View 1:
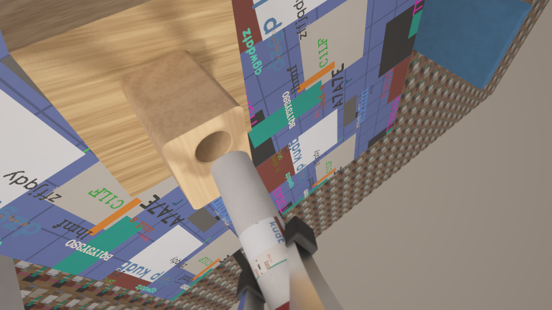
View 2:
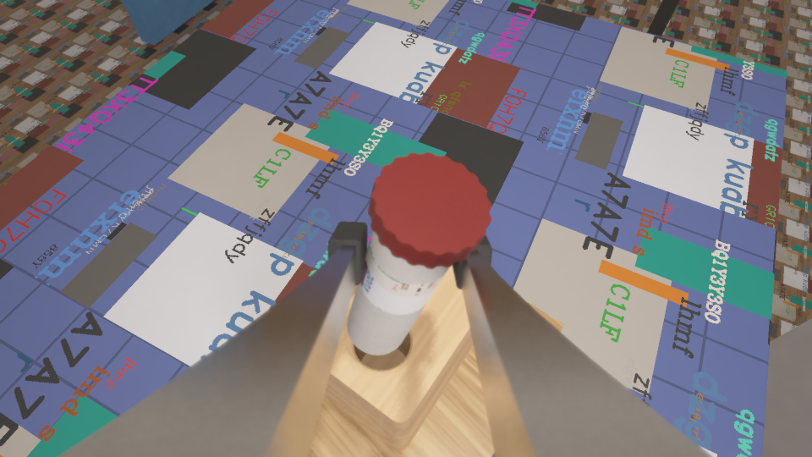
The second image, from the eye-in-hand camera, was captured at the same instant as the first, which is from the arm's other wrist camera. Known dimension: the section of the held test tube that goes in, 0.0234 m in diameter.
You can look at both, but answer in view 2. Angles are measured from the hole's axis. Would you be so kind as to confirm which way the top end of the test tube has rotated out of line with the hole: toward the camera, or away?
Toward
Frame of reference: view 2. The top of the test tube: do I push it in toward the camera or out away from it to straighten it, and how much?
Out away from the camera, 4 degrees
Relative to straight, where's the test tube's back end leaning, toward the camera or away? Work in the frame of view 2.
It's leaning toward the camera.
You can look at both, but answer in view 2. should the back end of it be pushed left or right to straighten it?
left
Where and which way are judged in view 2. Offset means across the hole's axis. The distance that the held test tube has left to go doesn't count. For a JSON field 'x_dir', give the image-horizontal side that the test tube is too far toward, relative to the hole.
left
